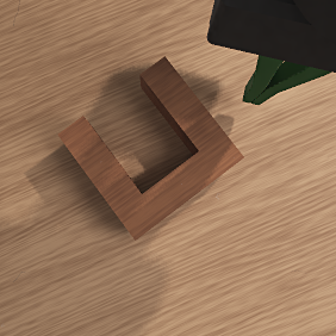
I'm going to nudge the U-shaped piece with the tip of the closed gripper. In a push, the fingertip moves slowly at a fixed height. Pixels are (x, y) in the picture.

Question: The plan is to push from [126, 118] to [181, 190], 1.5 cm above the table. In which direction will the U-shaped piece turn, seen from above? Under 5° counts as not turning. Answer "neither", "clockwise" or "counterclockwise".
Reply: neither
